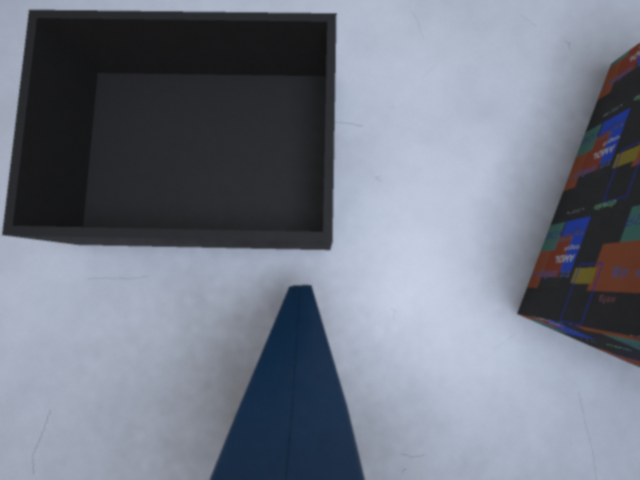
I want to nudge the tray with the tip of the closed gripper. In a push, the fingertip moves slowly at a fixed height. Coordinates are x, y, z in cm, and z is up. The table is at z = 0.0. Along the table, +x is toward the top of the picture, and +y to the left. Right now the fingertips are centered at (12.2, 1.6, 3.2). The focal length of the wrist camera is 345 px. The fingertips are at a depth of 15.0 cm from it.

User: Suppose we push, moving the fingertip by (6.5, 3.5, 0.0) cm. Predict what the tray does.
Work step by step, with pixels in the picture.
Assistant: The push goes from (301, 290) to (224, 147).
In the picture, it goes mostly up.
The center of mass is at (198, 146). Projected to the push's height, it's at (185, 132).
The push's line passes right of the center of mass.
Pushing up, right of the center of mass, turns it counterclockwise.
Answer: It slides, and turns counterclockwise by about 15° (seen from above).

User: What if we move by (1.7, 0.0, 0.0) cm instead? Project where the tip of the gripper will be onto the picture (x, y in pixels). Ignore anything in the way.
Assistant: (301, 251)

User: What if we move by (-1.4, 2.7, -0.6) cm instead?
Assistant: (240, 322)
